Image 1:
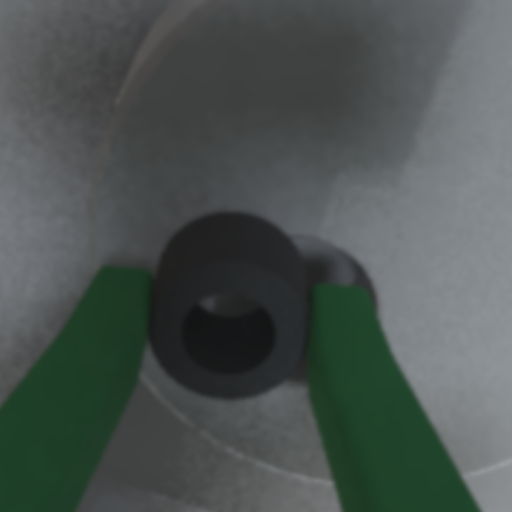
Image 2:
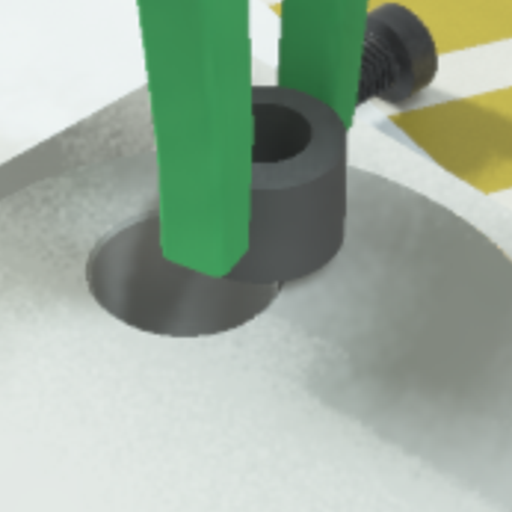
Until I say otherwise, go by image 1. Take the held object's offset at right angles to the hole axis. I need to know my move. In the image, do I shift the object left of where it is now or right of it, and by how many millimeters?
Right of it, 9.6 mm

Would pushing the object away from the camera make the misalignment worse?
No

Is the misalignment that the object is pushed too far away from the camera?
No

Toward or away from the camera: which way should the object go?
Away from the camera
